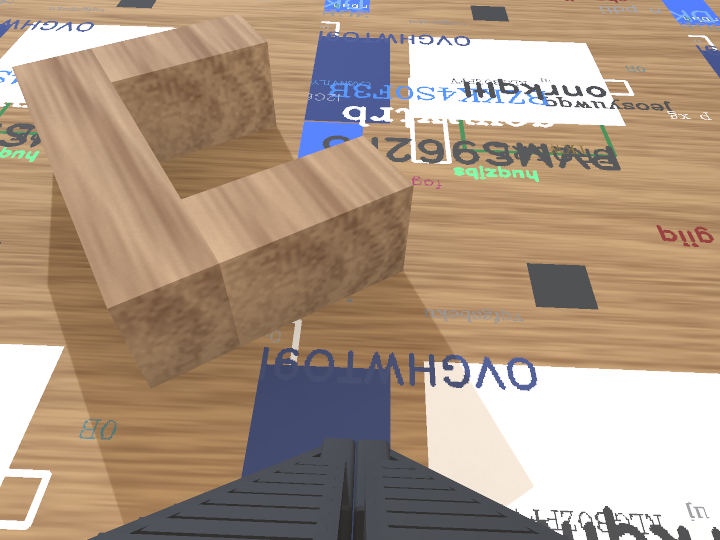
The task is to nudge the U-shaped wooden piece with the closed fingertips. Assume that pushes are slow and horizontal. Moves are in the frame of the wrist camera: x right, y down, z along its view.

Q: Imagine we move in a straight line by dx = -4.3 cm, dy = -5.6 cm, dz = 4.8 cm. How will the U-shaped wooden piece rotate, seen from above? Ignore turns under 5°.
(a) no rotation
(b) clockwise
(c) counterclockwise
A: a

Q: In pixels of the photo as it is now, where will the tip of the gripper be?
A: (207, 205)

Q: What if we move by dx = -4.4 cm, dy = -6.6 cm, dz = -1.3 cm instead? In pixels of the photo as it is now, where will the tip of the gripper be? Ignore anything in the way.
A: (106, 111)
